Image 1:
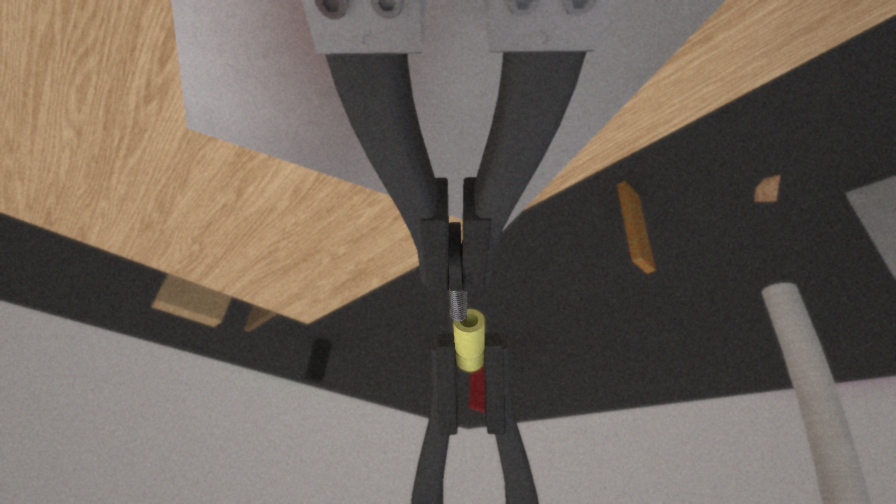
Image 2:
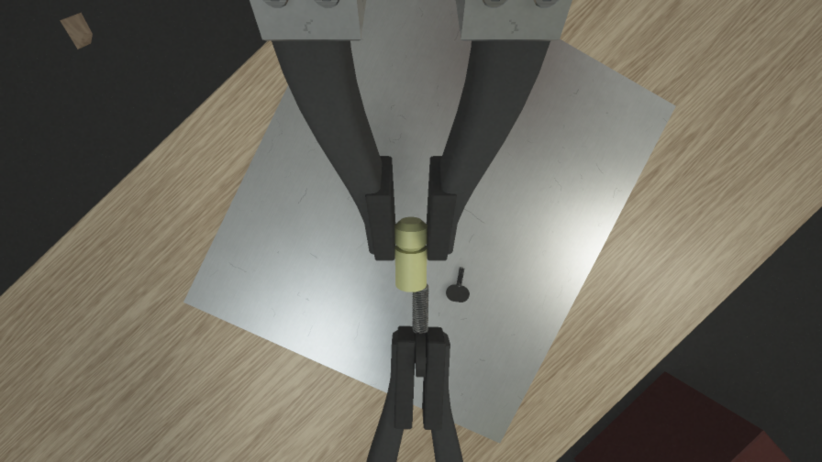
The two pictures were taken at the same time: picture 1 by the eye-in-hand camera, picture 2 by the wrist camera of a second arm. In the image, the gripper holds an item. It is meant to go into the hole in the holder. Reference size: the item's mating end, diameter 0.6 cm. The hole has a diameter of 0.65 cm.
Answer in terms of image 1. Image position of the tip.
(458, 315)
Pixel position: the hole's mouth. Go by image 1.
(468, 320)
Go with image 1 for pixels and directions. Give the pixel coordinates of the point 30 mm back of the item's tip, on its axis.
(455, 248)
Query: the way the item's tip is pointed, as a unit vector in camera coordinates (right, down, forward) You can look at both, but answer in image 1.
[0.05, 0.78, 0.63]
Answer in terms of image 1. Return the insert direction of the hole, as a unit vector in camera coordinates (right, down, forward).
[0.05, 0.78, 0.63]
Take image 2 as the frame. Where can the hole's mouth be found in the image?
(410, 284)
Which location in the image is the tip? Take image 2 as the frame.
(420, 285)
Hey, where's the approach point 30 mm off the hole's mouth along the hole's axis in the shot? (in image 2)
(410, 352)
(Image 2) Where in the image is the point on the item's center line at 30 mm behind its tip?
(419, 353)
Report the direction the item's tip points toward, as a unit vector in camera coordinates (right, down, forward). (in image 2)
[0.00, -0.93, -0.37]
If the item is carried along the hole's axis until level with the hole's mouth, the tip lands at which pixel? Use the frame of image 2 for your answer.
(420, 282)
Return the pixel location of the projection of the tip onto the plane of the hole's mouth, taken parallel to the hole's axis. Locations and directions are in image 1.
(459, 317)
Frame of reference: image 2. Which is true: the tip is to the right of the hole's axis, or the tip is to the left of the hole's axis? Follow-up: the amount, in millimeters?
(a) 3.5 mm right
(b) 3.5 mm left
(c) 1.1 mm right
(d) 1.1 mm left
a
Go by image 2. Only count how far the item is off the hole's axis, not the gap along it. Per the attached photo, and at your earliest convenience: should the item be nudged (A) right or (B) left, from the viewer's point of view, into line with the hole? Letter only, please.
B
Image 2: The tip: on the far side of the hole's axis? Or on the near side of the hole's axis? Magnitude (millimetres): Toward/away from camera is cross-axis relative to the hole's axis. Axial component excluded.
Far side, 1.3 mm
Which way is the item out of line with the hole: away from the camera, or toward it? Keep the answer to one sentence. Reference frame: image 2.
It is out of line away from the camera.
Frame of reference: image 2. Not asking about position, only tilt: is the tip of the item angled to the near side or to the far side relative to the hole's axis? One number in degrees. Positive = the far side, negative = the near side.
0
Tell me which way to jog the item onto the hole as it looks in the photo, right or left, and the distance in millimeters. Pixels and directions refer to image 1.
Right, 3.5 millimeters
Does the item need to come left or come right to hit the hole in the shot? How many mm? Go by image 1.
Right, 3.5 mm
